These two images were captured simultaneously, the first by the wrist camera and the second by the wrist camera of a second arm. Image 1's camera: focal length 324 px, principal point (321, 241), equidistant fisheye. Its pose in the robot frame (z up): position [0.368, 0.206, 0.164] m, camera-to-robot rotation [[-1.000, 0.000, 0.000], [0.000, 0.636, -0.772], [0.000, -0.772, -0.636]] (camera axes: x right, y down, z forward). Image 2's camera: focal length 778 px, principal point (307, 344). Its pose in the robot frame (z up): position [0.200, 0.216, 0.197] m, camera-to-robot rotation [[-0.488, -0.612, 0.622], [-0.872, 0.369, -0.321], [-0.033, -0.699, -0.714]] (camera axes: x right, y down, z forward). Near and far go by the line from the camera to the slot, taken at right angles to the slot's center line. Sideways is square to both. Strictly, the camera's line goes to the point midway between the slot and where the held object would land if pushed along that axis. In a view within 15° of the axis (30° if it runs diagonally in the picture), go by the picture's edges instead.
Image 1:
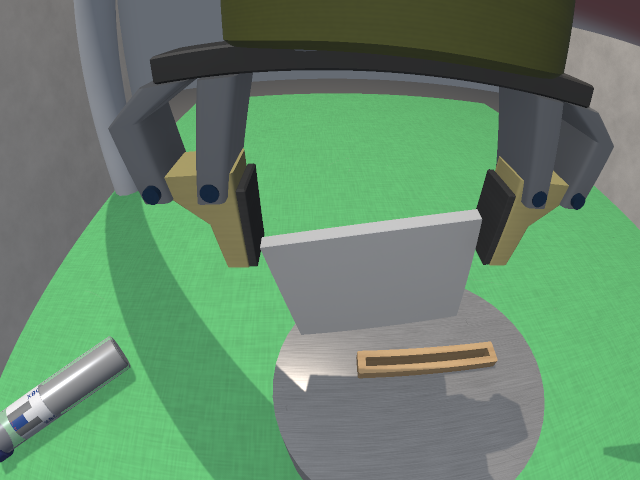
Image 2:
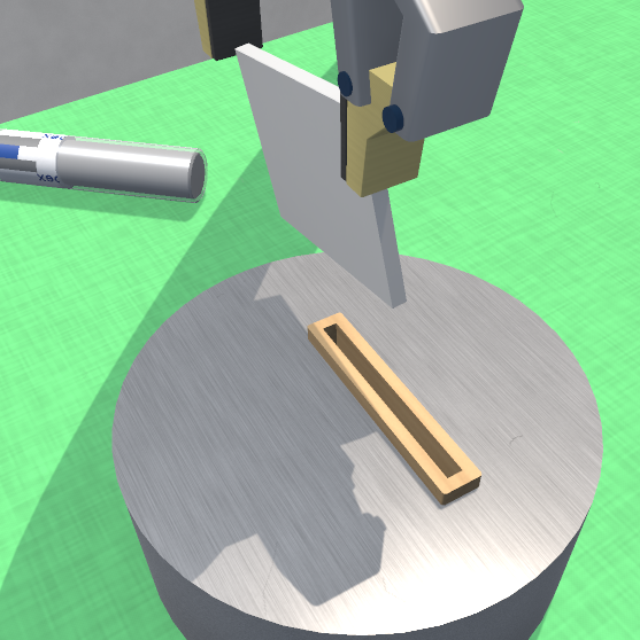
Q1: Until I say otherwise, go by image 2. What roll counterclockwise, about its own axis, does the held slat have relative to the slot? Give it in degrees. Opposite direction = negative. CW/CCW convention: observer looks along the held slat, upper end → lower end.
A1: 0
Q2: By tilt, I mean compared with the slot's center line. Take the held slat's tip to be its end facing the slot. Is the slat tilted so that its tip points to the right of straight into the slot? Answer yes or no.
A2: yes
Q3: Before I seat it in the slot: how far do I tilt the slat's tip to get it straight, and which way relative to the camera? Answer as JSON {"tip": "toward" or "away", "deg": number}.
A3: {"tip": "away", "deg": 5}
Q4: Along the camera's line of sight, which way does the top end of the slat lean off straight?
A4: Away from the camera
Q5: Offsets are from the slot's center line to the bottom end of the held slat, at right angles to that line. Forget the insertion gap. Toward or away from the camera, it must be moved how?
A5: Toward the camera
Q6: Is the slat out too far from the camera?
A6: Yes
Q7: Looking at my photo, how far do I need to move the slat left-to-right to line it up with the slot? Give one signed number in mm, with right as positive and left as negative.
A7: +15 mm
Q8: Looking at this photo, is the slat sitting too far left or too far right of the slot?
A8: It's sitting too far left.
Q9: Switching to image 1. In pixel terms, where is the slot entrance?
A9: (431, 357)
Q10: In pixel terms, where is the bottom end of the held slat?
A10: (378, 322)
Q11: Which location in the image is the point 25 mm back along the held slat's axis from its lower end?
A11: (376, 286)
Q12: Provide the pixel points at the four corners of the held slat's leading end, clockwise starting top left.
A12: (301, 326), (454, 307), (456, 316), (301, 335)
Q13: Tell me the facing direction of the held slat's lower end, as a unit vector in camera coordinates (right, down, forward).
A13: [0.17, 0.69, 0.71]
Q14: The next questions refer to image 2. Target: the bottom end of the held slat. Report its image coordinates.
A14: (337, 255)
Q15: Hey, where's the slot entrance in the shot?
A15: (386, 393)
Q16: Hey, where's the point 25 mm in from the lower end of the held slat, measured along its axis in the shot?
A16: (319, 175)
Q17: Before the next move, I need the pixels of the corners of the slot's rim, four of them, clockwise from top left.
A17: (322, 328), (336, 323), (462, 470), (447, 478)
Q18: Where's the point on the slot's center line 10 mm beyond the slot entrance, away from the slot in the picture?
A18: (388, 369)
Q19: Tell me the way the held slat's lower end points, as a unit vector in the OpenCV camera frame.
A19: [0.21, 0.75, 0.63]
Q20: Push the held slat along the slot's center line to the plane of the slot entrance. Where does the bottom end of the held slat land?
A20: (337, 328)
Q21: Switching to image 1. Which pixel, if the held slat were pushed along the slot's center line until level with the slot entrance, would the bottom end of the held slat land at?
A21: (370, 358)
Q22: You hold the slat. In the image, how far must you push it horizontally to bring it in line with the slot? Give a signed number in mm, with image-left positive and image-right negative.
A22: -27 mm
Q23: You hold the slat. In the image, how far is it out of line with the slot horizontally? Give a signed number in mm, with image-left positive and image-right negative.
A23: +27 mm
